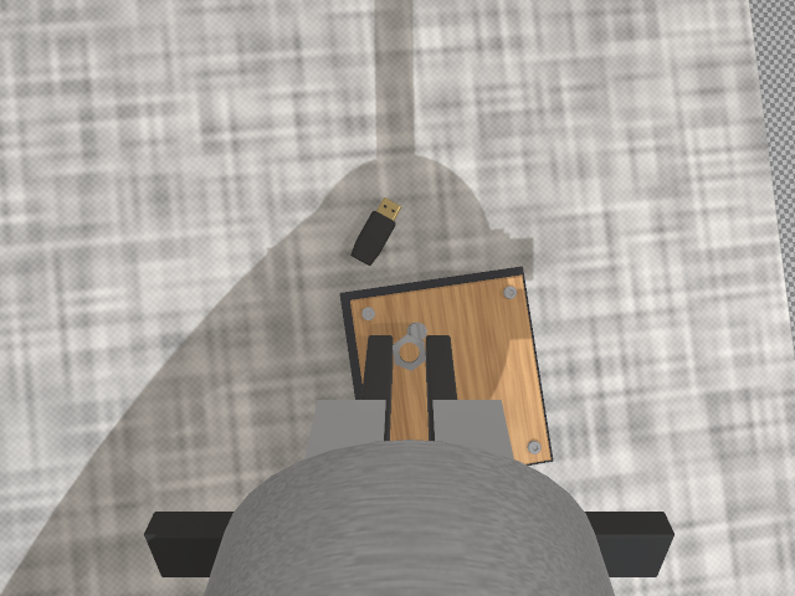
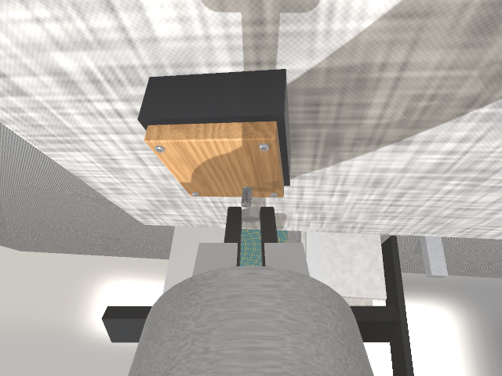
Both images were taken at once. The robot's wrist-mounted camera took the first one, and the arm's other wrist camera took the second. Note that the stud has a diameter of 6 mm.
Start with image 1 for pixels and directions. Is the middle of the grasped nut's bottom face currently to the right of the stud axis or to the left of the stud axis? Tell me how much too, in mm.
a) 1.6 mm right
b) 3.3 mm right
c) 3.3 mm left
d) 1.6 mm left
c
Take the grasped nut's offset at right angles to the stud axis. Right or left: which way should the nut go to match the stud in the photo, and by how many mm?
Right, 3.3 mm
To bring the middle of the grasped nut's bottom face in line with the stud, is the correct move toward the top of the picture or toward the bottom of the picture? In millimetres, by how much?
up, 6.1 mm
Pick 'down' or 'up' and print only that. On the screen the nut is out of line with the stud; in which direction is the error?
down
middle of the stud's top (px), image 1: (418, 331)
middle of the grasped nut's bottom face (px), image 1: (409, 351)
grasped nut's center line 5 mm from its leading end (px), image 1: (409, 352)
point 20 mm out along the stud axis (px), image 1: (424, 333)
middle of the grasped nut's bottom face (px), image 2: (251, 210)
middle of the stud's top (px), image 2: (245, 205)
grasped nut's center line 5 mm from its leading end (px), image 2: (251, 219)
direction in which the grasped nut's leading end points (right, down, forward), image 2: [0.00, -0.91, 0.41]
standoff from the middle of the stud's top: 5.0 mm
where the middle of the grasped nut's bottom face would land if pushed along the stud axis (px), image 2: (251, 202)
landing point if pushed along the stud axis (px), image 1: (408, 351)
